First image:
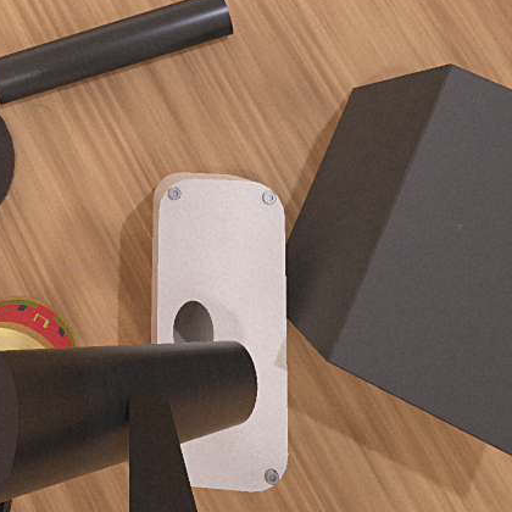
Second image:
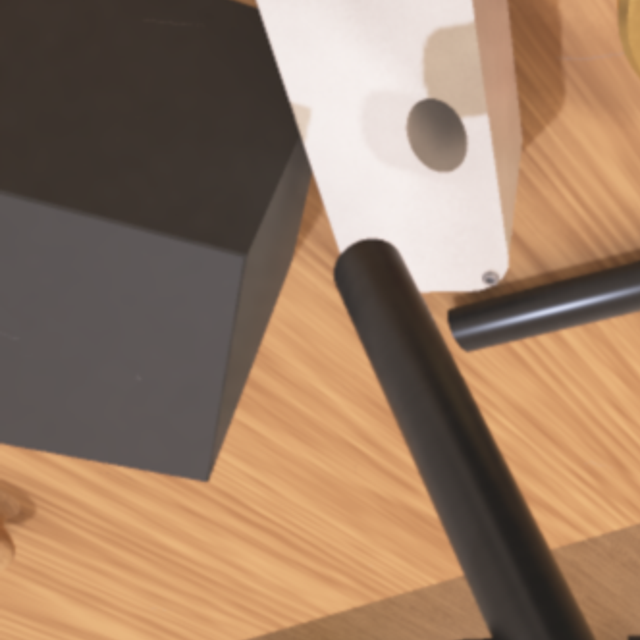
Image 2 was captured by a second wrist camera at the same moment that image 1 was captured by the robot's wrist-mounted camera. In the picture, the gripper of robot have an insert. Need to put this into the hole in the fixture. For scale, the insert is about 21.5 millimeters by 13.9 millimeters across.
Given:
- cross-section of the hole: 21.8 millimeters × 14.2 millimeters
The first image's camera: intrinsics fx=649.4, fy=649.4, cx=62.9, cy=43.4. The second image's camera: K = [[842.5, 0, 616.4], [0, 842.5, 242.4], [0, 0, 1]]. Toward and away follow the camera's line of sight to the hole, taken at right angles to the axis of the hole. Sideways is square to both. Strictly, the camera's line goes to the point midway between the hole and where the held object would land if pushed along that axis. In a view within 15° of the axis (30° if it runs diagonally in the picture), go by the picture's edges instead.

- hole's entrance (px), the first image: (193, 332)
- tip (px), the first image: (233, 381)
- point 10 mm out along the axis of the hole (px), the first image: (196, 341)
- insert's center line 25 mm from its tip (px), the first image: (198, 388)
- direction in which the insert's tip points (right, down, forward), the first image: [0.56, 0.33, 0.76]
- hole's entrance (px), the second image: (437, 136)
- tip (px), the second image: (369, 271)
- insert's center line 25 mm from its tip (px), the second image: (417, 372)
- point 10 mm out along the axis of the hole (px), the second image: (431, 163)
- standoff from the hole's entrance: 44.9 mm
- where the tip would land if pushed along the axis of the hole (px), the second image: (408, 135)
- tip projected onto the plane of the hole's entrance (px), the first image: (213, 335)

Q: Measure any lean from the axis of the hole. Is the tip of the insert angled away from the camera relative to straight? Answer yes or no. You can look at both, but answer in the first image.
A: yes

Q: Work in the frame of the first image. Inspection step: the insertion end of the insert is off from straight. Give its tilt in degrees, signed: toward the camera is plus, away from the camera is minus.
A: -23°

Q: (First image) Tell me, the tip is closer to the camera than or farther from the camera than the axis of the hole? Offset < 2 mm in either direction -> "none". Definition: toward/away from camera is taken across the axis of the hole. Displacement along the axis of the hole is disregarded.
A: farther

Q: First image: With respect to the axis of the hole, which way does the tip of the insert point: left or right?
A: right

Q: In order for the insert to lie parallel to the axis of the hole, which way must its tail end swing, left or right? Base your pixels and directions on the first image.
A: right

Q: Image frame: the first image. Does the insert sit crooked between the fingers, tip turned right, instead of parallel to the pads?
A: yes

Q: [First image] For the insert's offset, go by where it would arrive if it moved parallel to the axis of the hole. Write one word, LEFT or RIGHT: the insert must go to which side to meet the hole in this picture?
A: LEFT

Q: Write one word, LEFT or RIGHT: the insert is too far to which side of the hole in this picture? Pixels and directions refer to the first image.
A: RIGHT
